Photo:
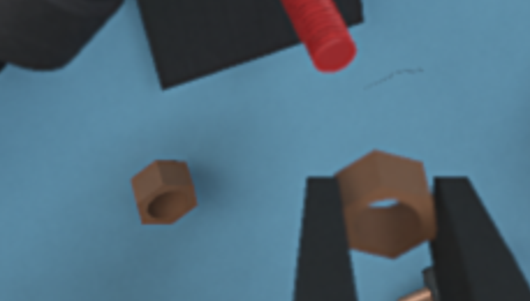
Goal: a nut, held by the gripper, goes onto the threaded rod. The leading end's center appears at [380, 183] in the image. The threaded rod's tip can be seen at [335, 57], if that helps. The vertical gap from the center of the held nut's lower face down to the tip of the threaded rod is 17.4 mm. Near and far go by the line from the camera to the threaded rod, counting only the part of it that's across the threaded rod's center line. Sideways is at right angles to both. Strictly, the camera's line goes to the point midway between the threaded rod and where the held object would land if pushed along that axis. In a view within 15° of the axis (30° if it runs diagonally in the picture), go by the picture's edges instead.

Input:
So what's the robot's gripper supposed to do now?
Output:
Tilt the nut's rear end 12.6° right and 11.6° away from the camera, pivoting on its leading end. Shift the nut 1.9 mm right. Then slide it straight on.
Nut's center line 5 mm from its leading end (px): [387, 223]
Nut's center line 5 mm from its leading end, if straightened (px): [400, 224]
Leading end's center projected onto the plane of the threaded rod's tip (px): [321, 63]
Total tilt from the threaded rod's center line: 17.1°
